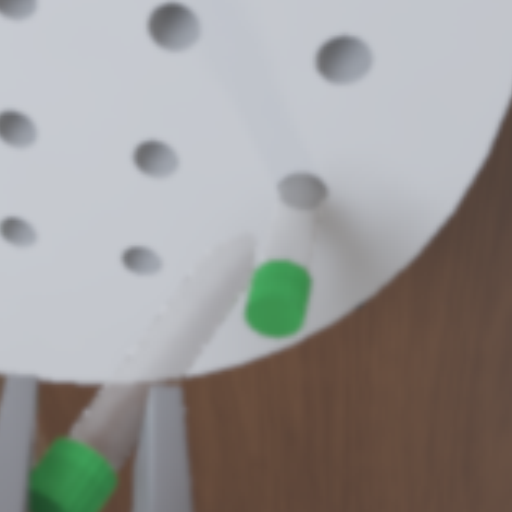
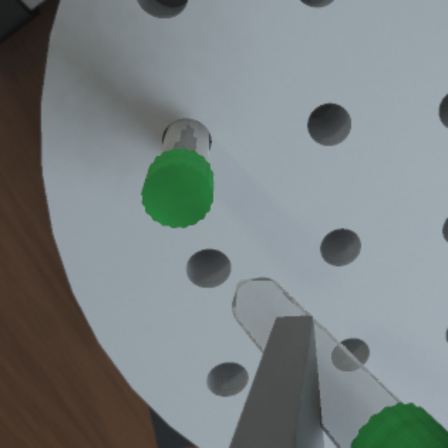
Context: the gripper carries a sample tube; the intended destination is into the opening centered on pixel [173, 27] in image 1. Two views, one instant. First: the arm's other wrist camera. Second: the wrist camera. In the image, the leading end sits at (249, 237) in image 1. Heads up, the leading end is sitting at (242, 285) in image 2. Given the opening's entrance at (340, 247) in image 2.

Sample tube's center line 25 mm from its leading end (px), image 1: (173, 341)
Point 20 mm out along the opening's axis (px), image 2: (357, 288)
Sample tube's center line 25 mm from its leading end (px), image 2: (299, 348)
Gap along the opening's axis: 33.1 mm
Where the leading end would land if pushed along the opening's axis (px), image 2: (237, 214)
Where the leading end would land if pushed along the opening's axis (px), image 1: (282, 108)
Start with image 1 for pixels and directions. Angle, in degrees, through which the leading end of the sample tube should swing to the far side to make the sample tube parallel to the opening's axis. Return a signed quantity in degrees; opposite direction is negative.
5
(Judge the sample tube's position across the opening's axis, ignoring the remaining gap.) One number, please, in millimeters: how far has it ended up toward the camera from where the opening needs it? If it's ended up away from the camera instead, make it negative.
-9.9 mm
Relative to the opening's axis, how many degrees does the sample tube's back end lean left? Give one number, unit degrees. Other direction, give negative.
17
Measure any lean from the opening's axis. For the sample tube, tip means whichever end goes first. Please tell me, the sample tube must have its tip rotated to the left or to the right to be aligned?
To the left.
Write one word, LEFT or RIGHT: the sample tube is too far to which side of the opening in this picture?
RIGHT
